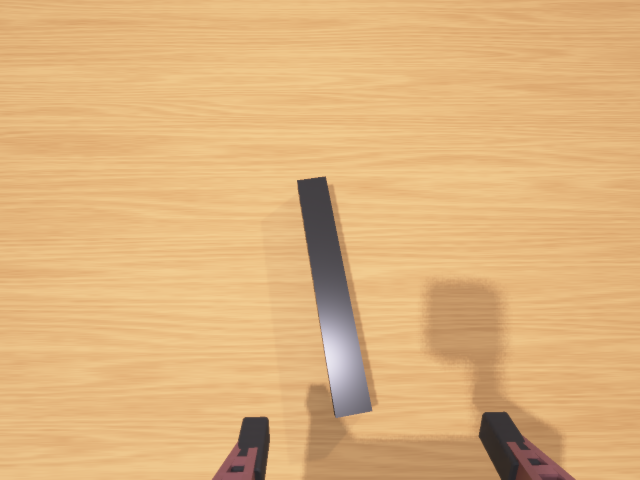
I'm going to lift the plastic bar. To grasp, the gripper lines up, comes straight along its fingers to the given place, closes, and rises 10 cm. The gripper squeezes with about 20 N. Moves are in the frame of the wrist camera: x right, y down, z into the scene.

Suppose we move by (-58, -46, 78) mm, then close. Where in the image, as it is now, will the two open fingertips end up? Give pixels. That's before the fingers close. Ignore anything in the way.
(188, 279) and (321, 277)

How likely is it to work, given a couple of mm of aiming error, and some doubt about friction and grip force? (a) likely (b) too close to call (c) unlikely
c
